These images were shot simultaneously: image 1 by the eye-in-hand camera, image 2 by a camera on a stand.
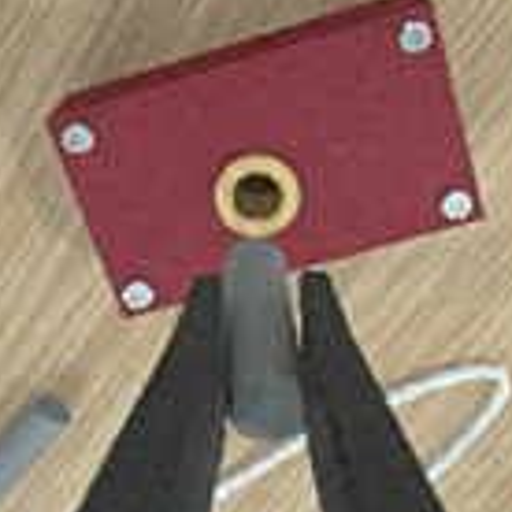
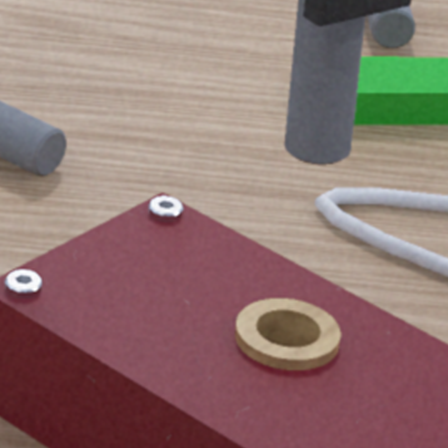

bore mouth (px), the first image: [257, 197]
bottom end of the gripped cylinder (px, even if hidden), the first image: [255, 264]
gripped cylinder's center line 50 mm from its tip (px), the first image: [268, 406]
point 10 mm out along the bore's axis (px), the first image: [256, 212]
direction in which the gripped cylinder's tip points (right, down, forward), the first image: [-0.05, -0.35, 0.94]
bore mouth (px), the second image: [288, 328]
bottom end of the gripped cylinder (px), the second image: [317, 150]
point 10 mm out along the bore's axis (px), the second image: [295, 280]
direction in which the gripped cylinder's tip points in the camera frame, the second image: [-0.07, 0.92, 0.40]
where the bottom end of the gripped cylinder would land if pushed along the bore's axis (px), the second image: [291, 327]
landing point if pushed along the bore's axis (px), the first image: [256, 199]
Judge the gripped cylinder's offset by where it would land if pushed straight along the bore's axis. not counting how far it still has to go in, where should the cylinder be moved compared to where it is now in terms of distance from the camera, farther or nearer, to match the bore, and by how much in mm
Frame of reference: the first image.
nearer, 1 mm
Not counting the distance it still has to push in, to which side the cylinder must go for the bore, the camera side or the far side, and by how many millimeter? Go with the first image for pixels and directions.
To the camera side, 1 mm.
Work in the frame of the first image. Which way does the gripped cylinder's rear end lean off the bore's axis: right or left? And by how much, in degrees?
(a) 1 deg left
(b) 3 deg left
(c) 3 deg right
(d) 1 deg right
c
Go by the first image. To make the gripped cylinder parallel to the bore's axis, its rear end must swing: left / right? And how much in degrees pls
left, 3 deg
